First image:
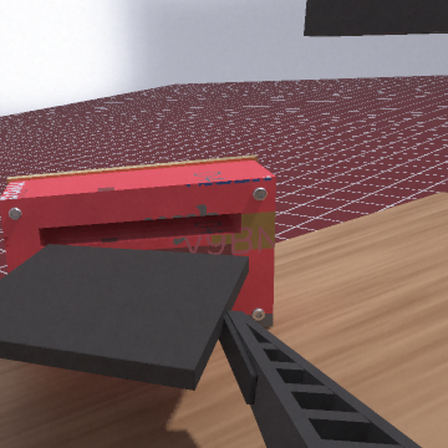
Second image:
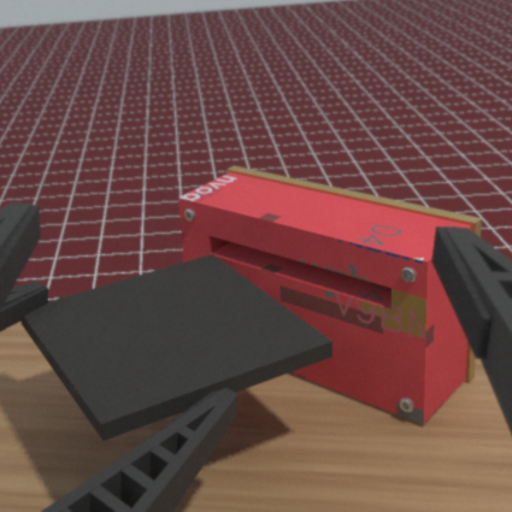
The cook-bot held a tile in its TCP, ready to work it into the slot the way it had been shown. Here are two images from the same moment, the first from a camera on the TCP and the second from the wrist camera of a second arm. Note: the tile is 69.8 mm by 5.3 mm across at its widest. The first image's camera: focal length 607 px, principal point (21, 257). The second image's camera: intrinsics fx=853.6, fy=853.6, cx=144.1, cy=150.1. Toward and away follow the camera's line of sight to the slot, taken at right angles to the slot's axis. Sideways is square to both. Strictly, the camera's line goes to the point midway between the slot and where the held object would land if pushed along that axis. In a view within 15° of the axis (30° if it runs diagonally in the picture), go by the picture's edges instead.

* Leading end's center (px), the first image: (141, 256)
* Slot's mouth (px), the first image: (138, 230)
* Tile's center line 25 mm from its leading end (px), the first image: (116, 283)
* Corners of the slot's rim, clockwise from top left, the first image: (38, 228), (241, 212), (241, 233), (40, 247)
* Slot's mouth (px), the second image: (292, 269)
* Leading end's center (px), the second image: (266, 299)
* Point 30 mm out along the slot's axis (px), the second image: (238, 305)
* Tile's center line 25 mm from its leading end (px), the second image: (199, 321)
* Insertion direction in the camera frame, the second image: [0.68, -0.28, 0.68]
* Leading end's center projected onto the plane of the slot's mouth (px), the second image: (292, 282)
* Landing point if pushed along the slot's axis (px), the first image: (138, 243)

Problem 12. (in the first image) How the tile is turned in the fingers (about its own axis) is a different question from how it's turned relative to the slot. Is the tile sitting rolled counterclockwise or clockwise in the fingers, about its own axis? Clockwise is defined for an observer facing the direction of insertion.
Counterclockwise

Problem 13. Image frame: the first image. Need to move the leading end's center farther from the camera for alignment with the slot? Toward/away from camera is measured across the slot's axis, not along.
No

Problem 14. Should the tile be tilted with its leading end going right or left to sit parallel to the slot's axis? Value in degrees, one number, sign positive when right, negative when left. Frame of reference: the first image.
-21

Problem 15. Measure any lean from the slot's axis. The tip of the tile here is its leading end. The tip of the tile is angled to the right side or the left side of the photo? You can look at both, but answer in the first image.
It is angled to the right side.

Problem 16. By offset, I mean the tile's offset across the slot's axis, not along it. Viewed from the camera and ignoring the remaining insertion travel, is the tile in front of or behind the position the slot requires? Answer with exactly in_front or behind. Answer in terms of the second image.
behind

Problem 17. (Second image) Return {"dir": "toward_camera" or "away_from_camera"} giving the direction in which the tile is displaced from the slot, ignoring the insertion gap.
{"dir": "away_from_camera"}
